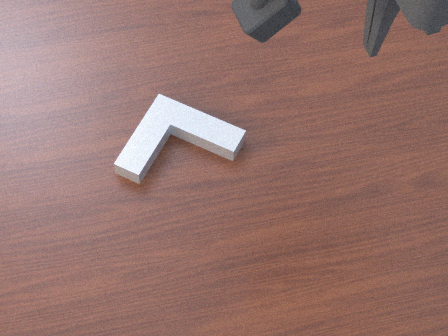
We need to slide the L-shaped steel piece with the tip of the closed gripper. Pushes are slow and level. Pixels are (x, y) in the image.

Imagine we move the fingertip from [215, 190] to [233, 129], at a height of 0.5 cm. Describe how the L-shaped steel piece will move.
It slides, and turns counterclockwise by about 30° (seen from above).
